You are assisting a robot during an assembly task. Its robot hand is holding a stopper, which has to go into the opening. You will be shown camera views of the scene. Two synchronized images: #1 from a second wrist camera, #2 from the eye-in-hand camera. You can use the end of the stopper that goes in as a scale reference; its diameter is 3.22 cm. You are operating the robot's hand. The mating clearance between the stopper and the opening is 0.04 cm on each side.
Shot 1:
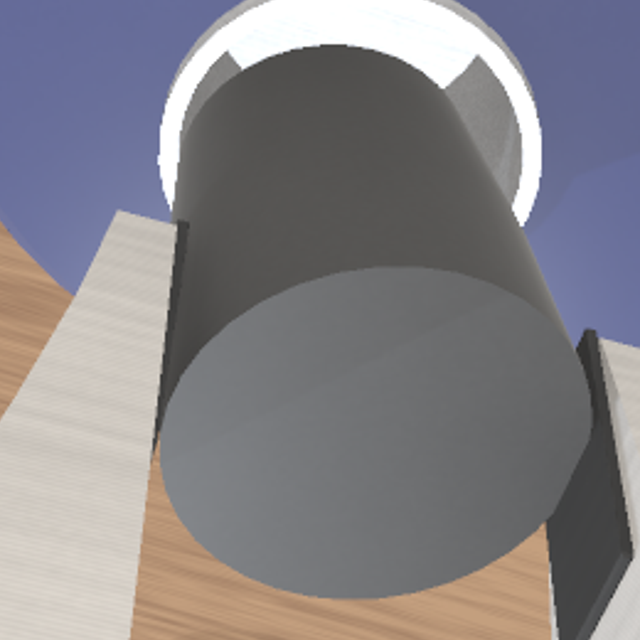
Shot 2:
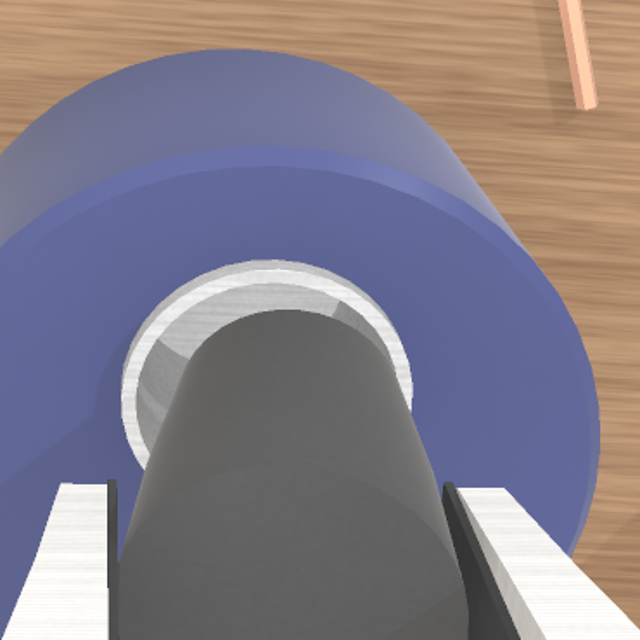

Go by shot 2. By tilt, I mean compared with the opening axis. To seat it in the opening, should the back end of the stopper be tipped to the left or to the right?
right

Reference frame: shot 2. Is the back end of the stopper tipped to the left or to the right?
left

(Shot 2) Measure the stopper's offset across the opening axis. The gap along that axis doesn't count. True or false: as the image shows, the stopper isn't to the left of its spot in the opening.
True
